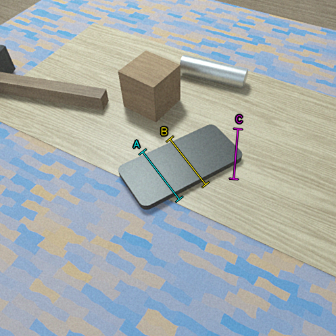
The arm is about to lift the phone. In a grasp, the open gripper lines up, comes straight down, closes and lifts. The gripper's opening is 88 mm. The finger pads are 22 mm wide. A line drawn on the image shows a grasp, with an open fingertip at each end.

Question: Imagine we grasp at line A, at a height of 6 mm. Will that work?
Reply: Yes.
